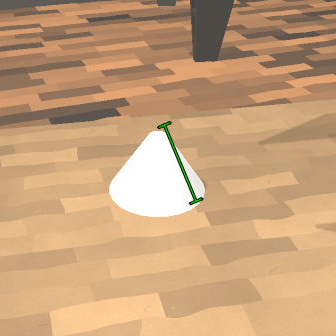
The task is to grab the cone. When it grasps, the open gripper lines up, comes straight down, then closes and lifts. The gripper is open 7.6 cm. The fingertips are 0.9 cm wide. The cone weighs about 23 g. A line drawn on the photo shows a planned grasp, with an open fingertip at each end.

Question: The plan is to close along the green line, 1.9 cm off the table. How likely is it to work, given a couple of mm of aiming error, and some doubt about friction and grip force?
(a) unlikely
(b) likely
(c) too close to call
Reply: a
